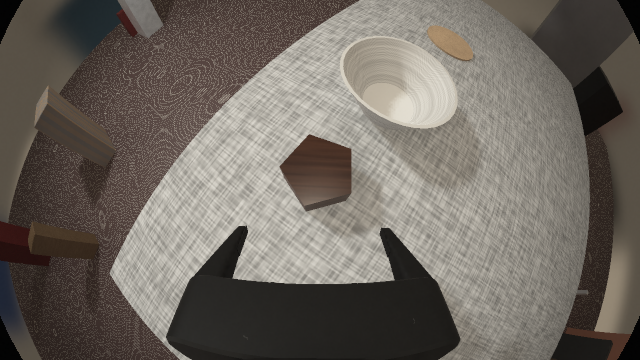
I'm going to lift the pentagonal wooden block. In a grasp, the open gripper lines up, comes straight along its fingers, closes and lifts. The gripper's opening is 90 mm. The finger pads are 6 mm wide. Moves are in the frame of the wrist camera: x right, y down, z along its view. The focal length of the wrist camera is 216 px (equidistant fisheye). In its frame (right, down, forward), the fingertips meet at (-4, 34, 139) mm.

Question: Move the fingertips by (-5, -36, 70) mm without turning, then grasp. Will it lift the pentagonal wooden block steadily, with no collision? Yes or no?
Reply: Yes

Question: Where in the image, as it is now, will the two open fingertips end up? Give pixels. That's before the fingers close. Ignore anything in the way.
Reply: (264, 176) and (356, 178)
